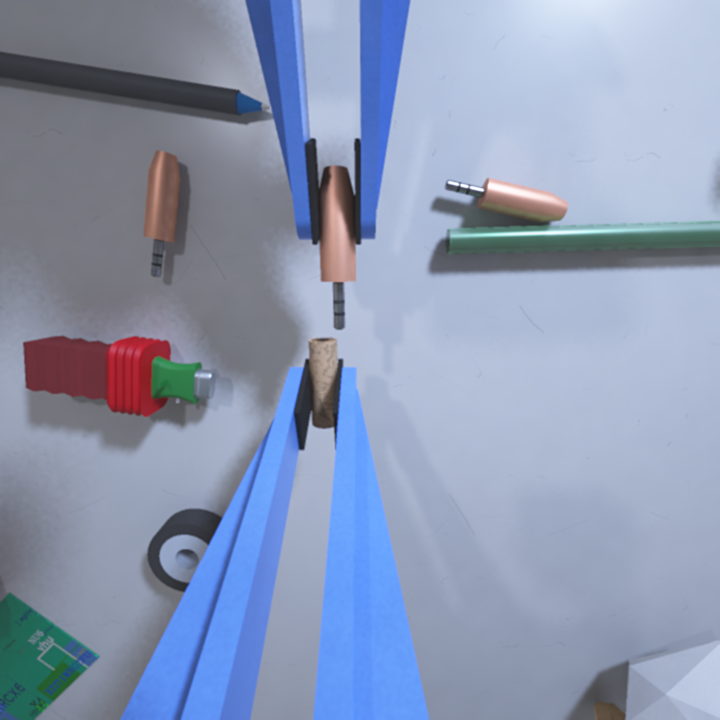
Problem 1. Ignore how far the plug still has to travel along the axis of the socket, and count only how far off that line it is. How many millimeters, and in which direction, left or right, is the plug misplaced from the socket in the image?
5.1 mm, right
